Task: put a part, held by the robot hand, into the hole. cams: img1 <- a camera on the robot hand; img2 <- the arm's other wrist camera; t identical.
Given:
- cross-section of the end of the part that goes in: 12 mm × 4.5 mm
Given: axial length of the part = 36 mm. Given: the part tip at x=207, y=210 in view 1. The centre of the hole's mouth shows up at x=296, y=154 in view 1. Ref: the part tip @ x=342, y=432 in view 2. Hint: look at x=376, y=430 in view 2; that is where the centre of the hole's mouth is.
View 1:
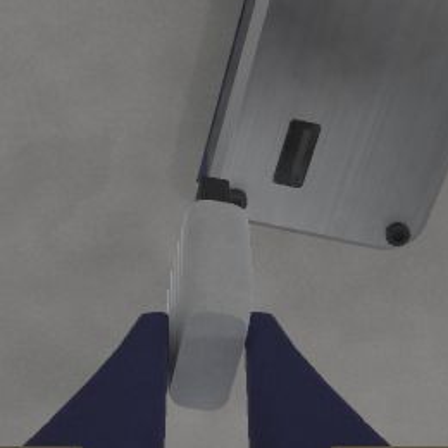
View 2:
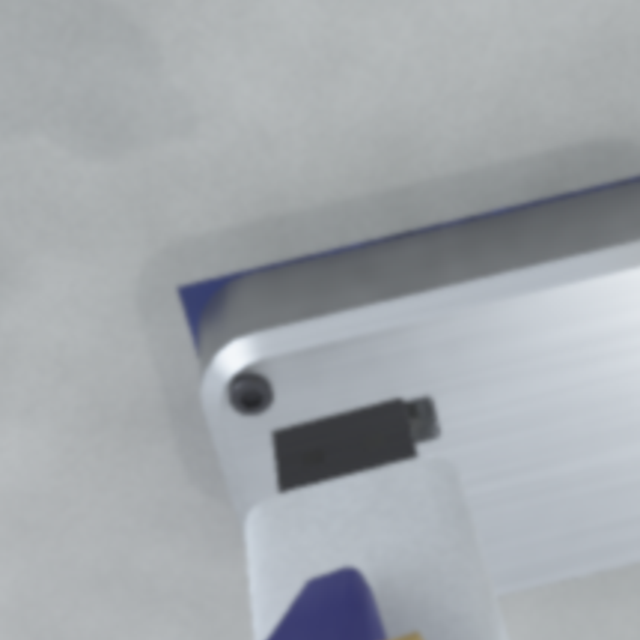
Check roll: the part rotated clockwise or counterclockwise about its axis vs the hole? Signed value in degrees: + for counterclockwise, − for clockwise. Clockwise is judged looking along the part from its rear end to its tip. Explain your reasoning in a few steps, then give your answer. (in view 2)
Across its tip, its midline runs from x=276, y=449 to x=407, y=415
Matched to the hole, that would run from x=276, y=448 to x=408, y=416
So it's rolled about 1° counterclockwise
Final answer: 1
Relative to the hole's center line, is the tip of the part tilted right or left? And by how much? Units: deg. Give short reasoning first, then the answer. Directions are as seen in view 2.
Tip at x=342, y=432
20 mm back along its center line: x=369, y=579
If it were straight, that would be at x=369, y=579
The difference has a component of 0.0 px left
At about 12.88 px/mm, that's 0.0 / 12.88 = 0.0 mm
Its rear end leans asin(0.0 / 20) = 0° that way
Final answer: 0°
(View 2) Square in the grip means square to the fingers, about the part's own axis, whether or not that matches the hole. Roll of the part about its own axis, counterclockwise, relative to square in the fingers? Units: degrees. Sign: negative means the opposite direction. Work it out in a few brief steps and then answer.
Across its tip, its midline runs from x=276, y=449 to x=407, y=415
Square in the fingers, that would run from x=281, y=460 to x=403, y=404
So it's rolled about 12° clockwise
Final answer: -12
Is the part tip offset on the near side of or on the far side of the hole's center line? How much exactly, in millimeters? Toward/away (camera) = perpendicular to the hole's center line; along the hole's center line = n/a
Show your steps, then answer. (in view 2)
View 2: tip at x=342, y=432, hole at x=376, y=430
View 1: tip at x=207, y=210, hole at x=296, y=154
Let g be the gap along the axis, d the offset away from view 2's camera, and s the offset to the right in view 2
s ≈ -3.2 mm
In view 2 it looks -0.5 mm out along the axis: 0.58 g + 0.82 d + 0.01 s = -0.5
In view 1 it looks -15.2 mm across the axis (right is positive): 0.88 d + 0.47 s = -15.2
Solving: g = 21.2 mm, d = -15.6 mm
Final answer: 15.6 mm to the near side
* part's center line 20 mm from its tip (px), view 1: x=207, y=285
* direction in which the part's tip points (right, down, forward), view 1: [0.00, -0.44, 0.90]
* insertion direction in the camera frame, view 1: [0.00, -0.44, 0.90]
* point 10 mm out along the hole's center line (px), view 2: x=388, y=487
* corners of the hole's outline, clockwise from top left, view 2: x=313, y=425, x=429, y=397, x=438, y=435, x=323, y=463
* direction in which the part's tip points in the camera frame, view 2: [-0.12, -0.51, 0.85]
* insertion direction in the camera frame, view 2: [-0.12, -0.51, 0.85]
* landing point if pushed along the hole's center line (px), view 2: x=320, y=312
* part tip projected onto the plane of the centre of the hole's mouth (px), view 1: x=207, y=148
